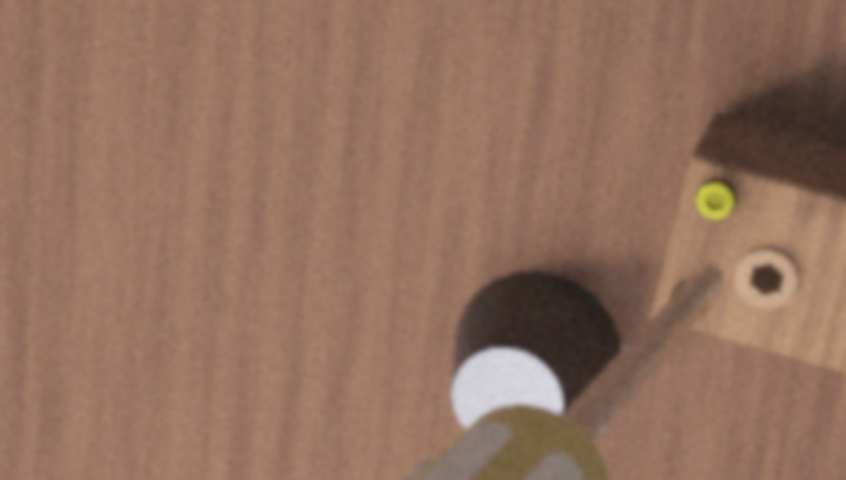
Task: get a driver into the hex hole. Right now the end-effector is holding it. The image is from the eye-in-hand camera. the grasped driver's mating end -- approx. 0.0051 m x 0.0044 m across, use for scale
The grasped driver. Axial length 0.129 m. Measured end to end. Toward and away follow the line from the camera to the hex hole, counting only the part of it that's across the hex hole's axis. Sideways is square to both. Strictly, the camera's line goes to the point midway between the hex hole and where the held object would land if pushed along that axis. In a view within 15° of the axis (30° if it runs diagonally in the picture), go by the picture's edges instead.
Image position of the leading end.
x=711, y=278
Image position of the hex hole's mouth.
x=766, y=279
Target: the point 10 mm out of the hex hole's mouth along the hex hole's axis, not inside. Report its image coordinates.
x=757, y=305
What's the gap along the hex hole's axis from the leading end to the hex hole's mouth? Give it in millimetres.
11 mm
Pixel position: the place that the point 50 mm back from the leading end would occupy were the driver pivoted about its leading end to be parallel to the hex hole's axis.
x=640, y=440
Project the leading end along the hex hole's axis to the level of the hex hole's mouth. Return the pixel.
x=723, y=250
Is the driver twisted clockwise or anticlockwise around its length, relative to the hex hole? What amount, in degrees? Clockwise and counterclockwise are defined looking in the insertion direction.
Anticlockwise, 15°
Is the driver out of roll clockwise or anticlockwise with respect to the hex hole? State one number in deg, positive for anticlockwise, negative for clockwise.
+15
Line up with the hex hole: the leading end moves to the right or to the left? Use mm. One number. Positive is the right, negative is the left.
+8
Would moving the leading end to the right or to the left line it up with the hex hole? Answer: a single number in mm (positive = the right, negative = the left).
+8
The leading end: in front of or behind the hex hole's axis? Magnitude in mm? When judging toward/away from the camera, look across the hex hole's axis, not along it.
In front, 2 mm
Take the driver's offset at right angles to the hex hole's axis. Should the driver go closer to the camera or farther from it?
Farther
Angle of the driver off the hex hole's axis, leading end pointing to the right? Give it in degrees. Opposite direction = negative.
+8
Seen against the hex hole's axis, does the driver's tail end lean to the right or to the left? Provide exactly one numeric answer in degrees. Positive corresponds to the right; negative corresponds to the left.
-8
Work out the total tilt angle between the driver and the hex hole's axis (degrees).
8°
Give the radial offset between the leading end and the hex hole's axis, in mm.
8 mm
